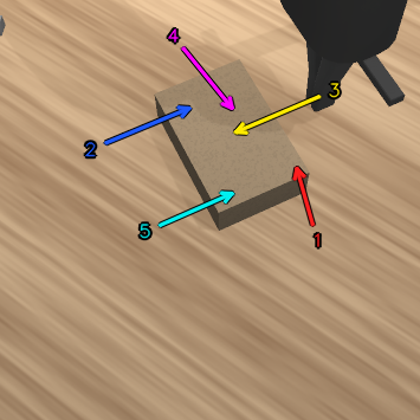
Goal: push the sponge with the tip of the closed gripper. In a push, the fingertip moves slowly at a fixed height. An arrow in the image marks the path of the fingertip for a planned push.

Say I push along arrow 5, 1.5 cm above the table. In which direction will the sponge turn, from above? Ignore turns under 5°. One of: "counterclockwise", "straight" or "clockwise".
counterclockwise

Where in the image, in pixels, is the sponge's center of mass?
(229, 142)

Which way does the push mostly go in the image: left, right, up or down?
right
